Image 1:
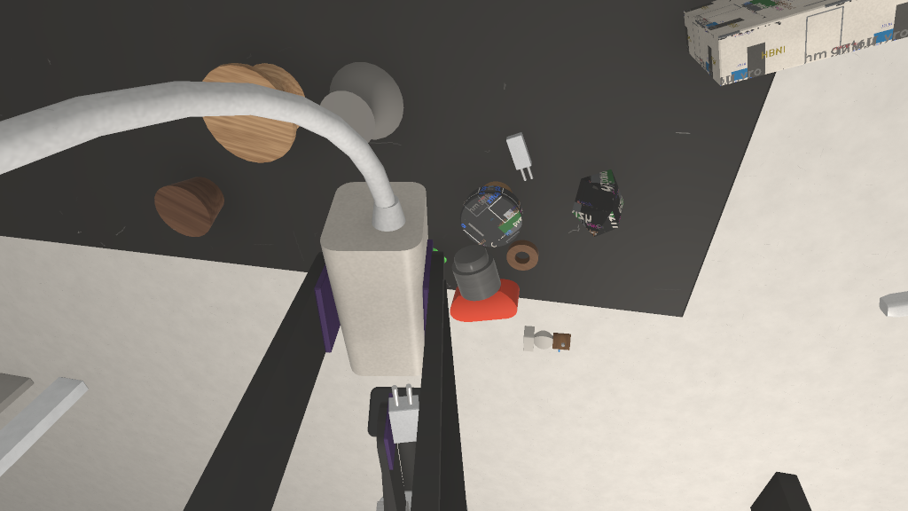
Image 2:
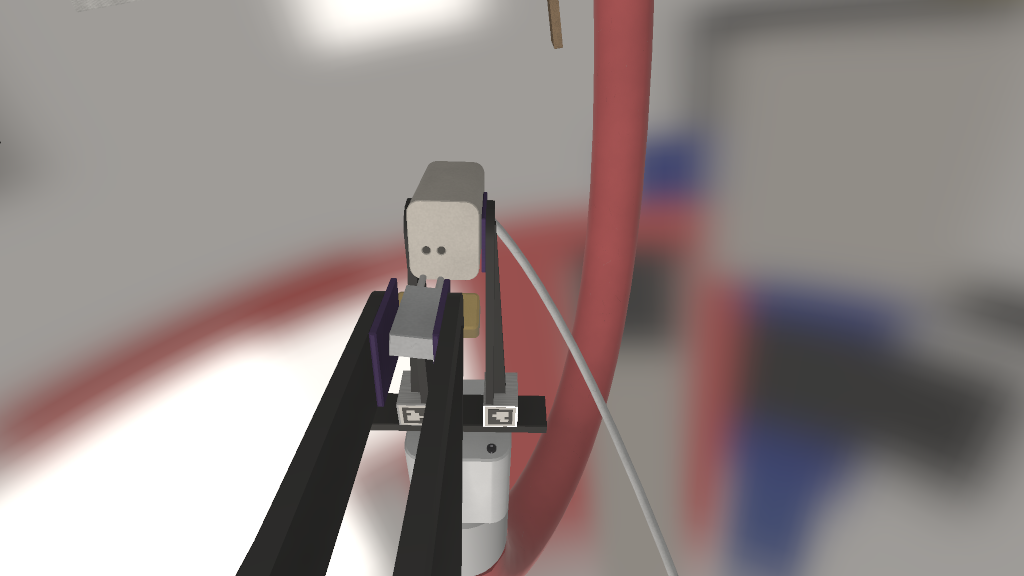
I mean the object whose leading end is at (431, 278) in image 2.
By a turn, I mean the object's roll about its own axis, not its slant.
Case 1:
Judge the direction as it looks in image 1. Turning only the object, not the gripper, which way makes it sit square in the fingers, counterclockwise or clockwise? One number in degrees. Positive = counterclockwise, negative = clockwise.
-6
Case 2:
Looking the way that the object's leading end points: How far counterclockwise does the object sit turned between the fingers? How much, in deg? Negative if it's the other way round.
-6
